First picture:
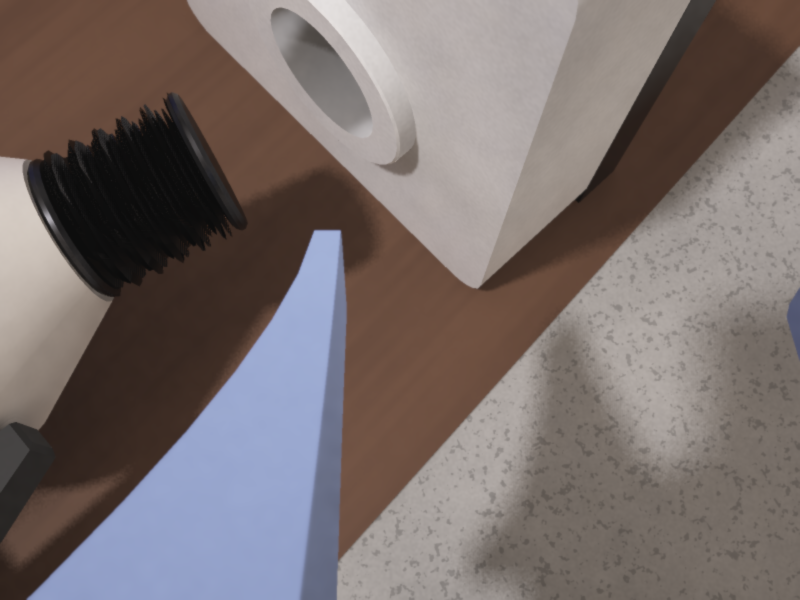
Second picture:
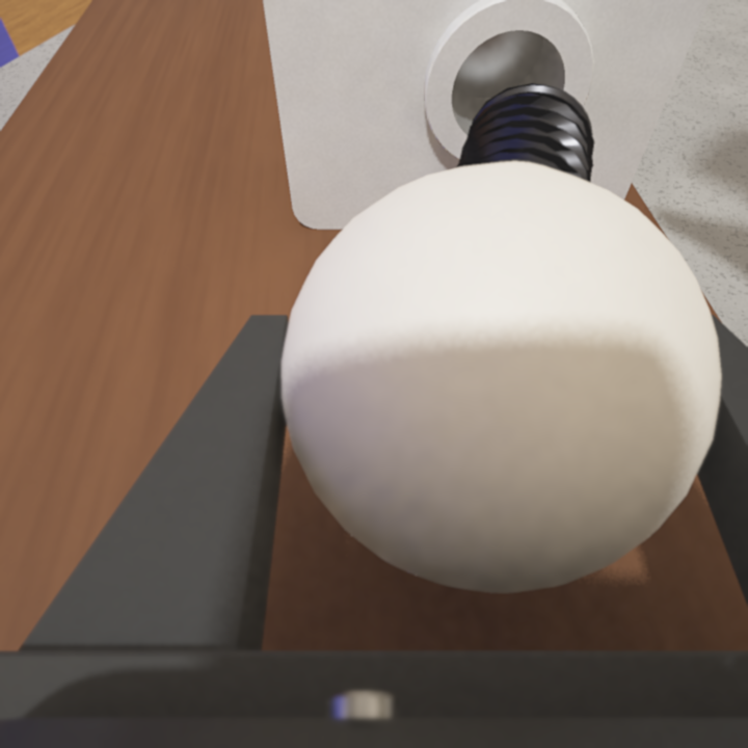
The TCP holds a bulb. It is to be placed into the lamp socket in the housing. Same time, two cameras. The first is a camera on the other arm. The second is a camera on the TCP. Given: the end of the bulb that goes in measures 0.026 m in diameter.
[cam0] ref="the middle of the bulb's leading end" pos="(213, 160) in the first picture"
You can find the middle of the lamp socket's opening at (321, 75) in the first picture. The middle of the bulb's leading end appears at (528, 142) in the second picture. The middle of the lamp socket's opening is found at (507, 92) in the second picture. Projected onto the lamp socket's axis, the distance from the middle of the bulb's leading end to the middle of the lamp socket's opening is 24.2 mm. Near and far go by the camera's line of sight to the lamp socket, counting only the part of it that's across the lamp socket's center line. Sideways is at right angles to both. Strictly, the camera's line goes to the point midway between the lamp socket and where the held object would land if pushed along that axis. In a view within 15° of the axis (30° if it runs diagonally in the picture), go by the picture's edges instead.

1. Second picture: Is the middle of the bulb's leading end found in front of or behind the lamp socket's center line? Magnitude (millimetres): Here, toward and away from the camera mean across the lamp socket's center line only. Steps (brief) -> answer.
The second picture: leading end at (528, 142), lamp socket at (507, 92)
The first picture: leading end at (213, 160), lamp socket at (321, 75)
Let g be the gap along the axis, d the offset away from the second picture's camera, and s the offset to the right in the second picture
s ≈ 0.8 mm
In the second picture it looks 10.6 mm out along the axis: 0.46 g + 0.89 d - 0.01 s = 10.6
In the first picture it looks 22.7 mm out along the axis: 0.95 g + 0.17 d - 0.27 s = 22.7
Solving: g = 24.2 mm, d = -0.6 mm
So: in front, 0.6 mm
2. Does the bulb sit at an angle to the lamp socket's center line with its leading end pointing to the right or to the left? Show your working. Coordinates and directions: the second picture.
Leading end at (528, 142)
50 mm back along its center line: (493, 325)
If it were straight, that would be at (587, 317)
The difference has a component of 91.8 px to the left
At about 6.8 px/mm, that's 91.8 / 6.8 = 13.5 mm
Its back end leans asin(13.5 / 50) = 16° that way, so its leading end points to the right
So: right
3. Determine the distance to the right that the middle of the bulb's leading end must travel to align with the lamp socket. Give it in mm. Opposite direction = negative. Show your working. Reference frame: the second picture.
Leading end at (528, 142), lamp socket at (507, 92)
Gap along the axis ≈ 24.2 mm
Pushed straight in, it lands at (510, 88)
Its miss has a component of 3.7 px to the right
Scale that way ≈ 4.62 px/mm
Offset = 3.7 / 4.62 = 0.8 mm
So: -0.8
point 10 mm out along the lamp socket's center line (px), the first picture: (277, 110)
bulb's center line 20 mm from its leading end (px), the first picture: (104, 214)
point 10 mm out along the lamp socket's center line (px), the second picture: (514, 113)
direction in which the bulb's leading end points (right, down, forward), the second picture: [0.26, -0.81, 0.52]
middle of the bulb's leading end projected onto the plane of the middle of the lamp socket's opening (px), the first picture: (322, 74)
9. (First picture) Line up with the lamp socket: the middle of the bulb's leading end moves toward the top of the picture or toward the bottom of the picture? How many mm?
down, 0.1 mm
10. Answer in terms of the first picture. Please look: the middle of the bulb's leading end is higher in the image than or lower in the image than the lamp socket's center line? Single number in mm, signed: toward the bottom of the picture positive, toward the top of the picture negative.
-0.1
